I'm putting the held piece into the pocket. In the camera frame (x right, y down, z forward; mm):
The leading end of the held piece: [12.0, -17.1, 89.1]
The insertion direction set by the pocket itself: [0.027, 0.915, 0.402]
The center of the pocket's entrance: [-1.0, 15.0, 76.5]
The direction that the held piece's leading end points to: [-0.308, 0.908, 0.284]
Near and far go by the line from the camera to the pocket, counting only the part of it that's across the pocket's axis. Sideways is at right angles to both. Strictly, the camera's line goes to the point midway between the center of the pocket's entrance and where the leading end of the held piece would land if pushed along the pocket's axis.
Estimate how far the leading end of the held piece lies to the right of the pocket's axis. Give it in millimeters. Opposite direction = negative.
12

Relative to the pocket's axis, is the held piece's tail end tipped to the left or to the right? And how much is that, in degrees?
19.1° right

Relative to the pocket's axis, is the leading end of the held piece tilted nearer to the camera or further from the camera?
Nearer

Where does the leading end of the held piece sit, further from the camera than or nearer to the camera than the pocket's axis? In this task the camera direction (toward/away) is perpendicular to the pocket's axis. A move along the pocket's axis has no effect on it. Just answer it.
Further
